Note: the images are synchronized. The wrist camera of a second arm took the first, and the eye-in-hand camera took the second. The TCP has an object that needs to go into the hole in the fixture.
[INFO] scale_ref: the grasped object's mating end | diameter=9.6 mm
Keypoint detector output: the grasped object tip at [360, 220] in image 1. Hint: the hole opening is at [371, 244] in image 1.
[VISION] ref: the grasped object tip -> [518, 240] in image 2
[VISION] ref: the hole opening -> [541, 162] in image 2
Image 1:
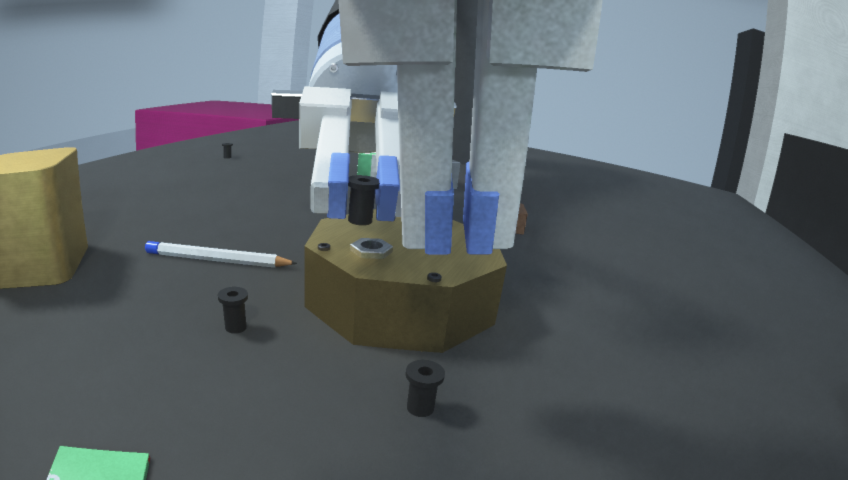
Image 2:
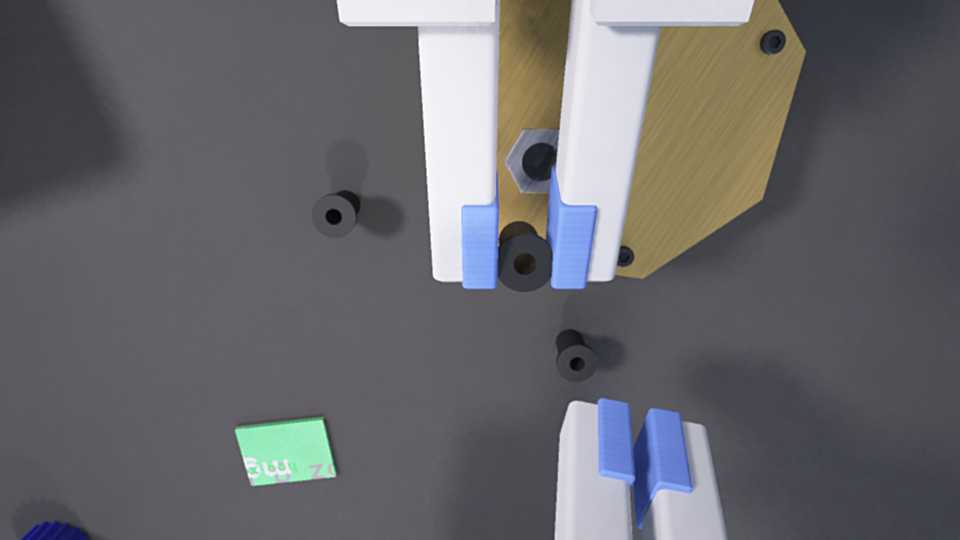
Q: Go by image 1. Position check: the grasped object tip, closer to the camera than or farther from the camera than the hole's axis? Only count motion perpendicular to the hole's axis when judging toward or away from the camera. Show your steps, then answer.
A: Tip at [360, 220], hole at [371, 244]
Gap along the axis ≈ 16.3 mm
Pushed straight in, it lands at [357, 259]
Its miss has a component of 15.3 px closer to the camera
Scale that way ≈ 0.93 px/mm
Offset = 15.3 / 0.93 = 16.5 mm
Answer: Closer
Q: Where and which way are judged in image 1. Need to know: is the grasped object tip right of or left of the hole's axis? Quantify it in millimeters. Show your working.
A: Tip at [360, 220], hole at [371, 244]
Gap along the axis ≈ 16.3 mm
Pushed straight in, it lands at [357, 259]
Its miss has a component of 13.1 px left
Scale that way ≈ 2.39 px/mm
Offset = 13.1 / 2.39 = 5.5 mm
Answer: Left, 5.5 mm
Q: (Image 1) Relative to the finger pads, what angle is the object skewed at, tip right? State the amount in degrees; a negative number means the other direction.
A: -1
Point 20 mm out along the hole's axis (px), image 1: [375, 200]
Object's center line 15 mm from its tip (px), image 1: [363, 183]
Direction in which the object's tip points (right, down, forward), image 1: [-0.14, 0.91, 0.39]
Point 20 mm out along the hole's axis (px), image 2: [549, 174]
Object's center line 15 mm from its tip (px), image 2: [524, 261]
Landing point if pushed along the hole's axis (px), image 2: [514, 223]
